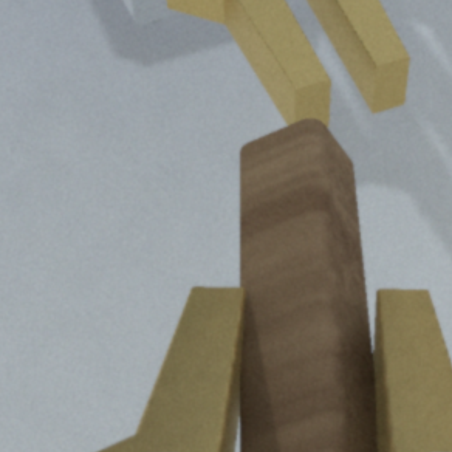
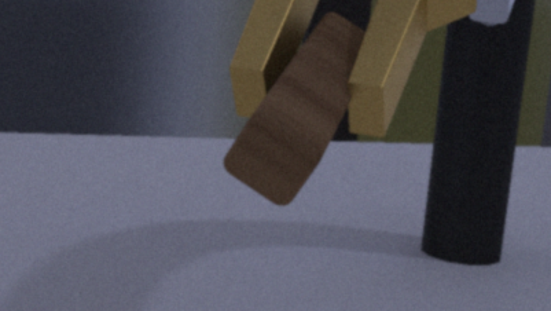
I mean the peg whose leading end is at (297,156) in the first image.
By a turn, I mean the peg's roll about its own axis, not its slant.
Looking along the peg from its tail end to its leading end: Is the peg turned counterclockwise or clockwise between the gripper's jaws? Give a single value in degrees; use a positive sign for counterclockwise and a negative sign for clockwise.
29
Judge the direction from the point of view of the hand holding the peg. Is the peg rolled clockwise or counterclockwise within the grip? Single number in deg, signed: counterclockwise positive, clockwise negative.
29
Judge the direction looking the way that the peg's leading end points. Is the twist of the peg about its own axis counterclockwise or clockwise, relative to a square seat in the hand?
Counterclockwise
